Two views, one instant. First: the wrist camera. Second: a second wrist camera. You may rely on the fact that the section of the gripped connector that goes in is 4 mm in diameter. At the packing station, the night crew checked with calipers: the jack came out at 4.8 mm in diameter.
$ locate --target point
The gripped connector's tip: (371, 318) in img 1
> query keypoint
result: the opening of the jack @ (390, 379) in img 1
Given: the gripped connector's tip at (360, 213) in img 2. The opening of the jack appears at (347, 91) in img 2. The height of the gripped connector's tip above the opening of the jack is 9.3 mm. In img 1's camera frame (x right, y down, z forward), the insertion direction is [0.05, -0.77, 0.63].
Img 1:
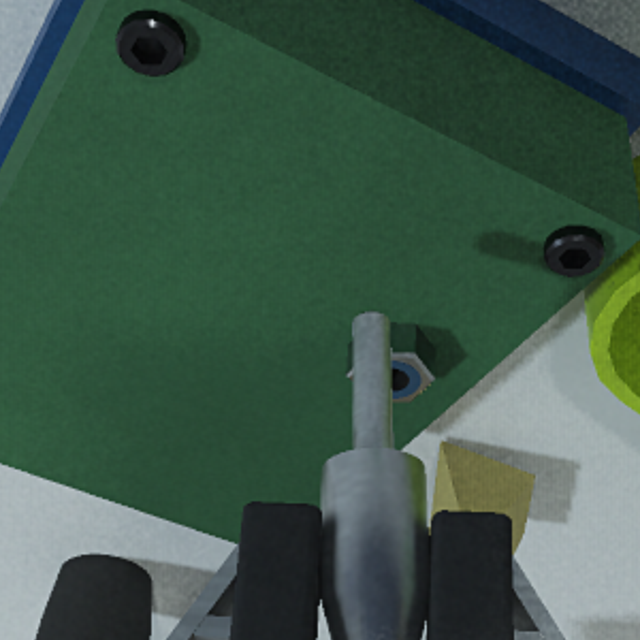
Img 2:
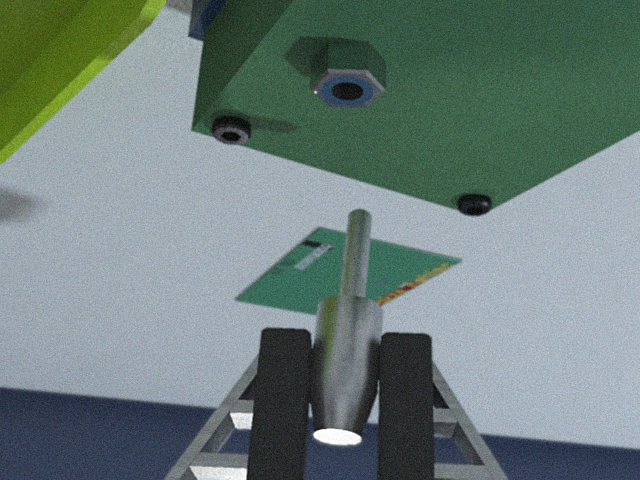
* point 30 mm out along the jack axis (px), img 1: (382, 594)
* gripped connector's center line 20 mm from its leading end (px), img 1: (374, 489)
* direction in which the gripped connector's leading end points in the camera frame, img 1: [0.00, -0.86, 0.52]
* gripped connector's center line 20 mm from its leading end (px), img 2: (349, 321)
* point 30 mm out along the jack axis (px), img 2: (338, 285)
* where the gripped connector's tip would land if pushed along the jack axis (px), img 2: (362, 163)
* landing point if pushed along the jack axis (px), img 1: (374, 254)

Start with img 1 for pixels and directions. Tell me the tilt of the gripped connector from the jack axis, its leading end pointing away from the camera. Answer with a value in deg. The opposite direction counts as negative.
-8

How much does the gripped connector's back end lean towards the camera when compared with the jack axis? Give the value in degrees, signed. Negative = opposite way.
-8

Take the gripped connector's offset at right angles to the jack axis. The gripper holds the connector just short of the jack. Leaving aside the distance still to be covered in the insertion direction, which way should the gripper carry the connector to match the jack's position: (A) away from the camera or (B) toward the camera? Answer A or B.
A

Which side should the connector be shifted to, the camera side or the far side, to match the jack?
The far side, 22.1 mm.

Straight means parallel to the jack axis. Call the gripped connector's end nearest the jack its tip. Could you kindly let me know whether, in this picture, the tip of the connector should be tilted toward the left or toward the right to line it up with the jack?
The tip should be tilted toward the right.

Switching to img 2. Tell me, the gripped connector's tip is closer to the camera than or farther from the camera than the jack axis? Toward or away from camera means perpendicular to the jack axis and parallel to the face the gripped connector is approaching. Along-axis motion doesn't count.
farther

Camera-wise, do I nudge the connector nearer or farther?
nearer
